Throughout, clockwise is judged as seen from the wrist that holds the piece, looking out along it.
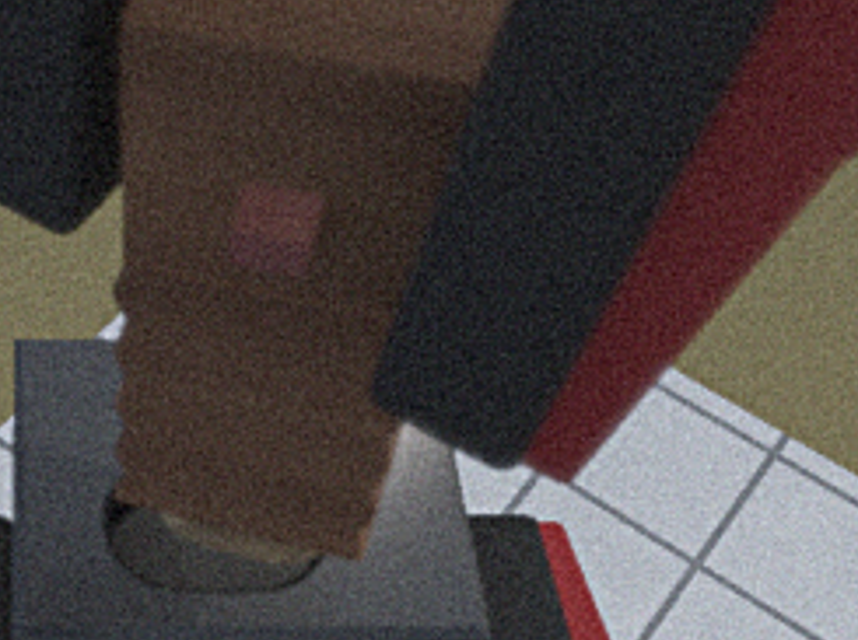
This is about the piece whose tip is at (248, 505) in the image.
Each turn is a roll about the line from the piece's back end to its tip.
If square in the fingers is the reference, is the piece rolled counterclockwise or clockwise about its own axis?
counterclockwise
